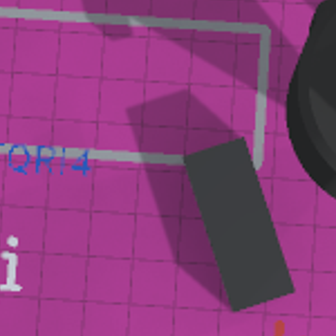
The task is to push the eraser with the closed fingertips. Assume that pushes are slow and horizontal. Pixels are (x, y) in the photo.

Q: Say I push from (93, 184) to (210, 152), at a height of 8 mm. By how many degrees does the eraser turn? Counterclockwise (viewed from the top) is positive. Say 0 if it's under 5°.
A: -21
